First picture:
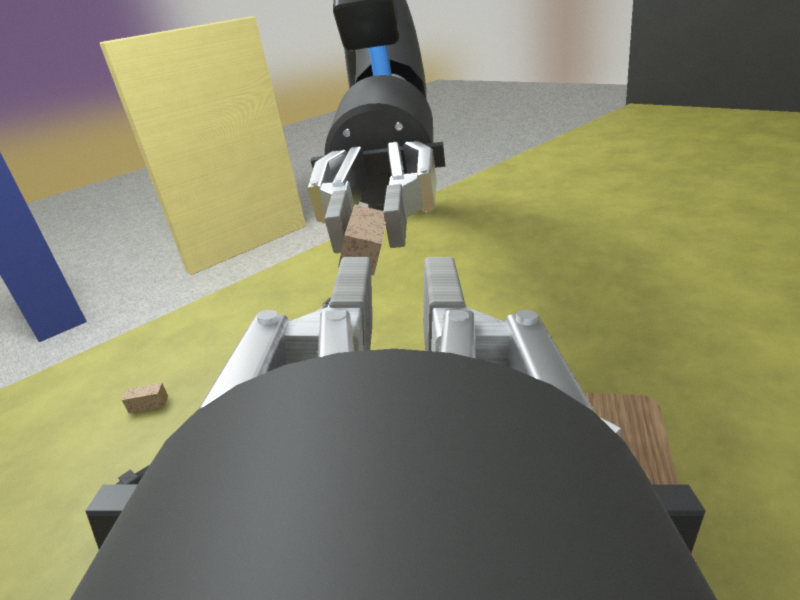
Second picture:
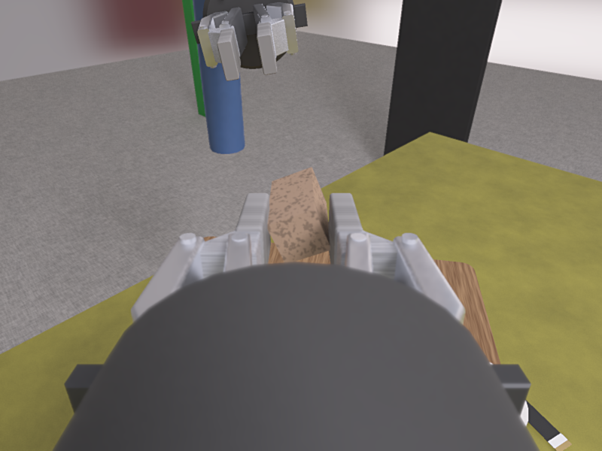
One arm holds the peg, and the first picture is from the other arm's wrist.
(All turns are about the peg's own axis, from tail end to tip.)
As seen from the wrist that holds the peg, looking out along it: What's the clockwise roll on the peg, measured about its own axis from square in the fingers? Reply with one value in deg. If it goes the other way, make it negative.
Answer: -21.4
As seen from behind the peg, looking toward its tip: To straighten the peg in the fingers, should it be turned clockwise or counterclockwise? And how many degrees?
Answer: Clockwise, 21.4 degrees
